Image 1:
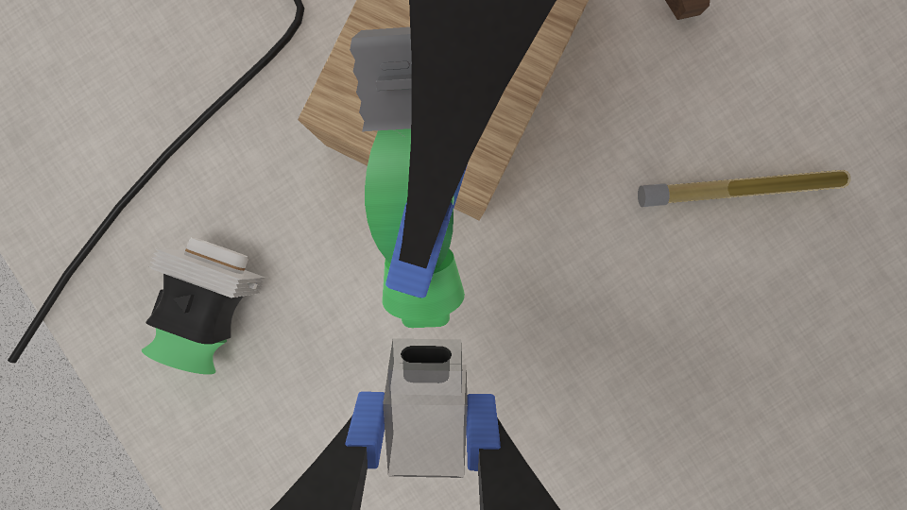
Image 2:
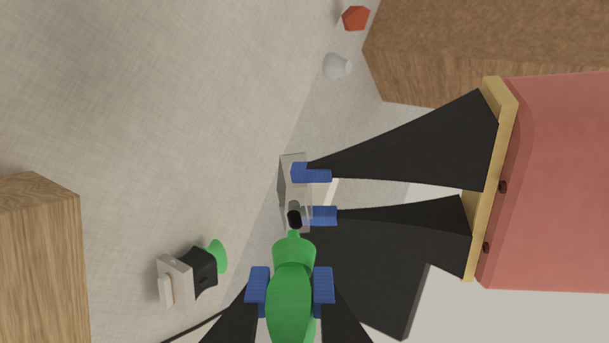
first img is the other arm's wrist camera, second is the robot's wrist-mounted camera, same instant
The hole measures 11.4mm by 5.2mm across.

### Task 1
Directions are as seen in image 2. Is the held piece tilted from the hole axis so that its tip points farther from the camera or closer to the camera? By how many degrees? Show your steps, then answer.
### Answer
If it were straight, the held piece would be seen about 48° from end-on
It's seen about 53° from end-on
Its tail end leans 53 - 48 = 5° farther from the camera, so its tip points closer to the camera
=> 5° closer
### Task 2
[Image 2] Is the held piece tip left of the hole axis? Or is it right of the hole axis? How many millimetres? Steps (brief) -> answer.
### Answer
Tip at (294, 237), hole at (294, 219)
Gap along the axis ≈ 10.1 mm
Pushed straight in, it lands at (294, 219)
Its miss has a component of 0.1 px left
Scale that way ≈ 2.26 px/mm
Offset = 0.1 / 2.26 = 0.0 mm
=> 0.0 mm
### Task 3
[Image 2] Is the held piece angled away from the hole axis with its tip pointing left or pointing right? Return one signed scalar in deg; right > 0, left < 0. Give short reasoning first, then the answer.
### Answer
Tip at (294, 237)
30 mm back along its center line: (291, 305)
If it were straight, that would be at (292, 301)
The difference has a component of 0.4 px left
At about 2.83 px/mm, that's 0.4 / 2.83 = 0.1 mm
Its tail end leans asin(0.1 / 30) = 0° that way
=> 0
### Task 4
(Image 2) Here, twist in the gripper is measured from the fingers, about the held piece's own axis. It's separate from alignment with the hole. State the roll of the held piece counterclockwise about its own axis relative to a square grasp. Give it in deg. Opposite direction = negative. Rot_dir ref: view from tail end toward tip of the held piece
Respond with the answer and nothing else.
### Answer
8
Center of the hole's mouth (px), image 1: (426, 354)
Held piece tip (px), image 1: (425, 321)
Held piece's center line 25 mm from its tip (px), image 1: (415, 224)
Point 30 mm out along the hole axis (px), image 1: (425, 246)
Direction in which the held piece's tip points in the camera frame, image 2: [0.02, -0.67, 0.74]
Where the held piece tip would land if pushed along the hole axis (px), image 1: (426, 354)
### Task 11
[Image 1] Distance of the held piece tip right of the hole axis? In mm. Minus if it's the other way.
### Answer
0.0
